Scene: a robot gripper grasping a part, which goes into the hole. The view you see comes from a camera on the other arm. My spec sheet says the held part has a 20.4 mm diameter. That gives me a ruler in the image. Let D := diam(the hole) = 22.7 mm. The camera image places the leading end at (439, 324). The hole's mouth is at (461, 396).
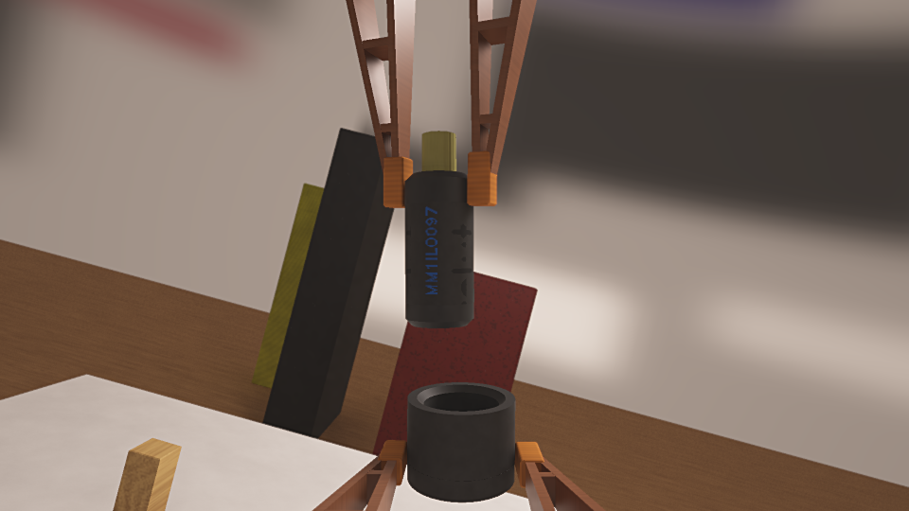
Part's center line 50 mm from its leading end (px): (439, 157)
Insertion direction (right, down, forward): [-0.01, 1.00, 0.03]
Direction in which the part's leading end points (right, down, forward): [0.00, 1.00, -0.01]
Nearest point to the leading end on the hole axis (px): (461, 324)
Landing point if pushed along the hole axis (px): (439, 397)
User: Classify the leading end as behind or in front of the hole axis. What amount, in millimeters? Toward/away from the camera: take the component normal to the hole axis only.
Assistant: In front, 1 mm
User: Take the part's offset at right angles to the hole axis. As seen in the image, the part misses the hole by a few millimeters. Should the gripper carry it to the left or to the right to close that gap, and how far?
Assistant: To the right, 7 mm
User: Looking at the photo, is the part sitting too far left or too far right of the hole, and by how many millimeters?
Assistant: Too far left, 7 mm
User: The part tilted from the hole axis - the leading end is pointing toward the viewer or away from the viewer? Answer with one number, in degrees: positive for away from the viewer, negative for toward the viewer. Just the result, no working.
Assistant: -2
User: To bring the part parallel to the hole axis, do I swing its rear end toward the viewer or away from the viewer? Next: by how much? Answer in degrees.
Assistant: Toward, 2°
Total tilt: 2°
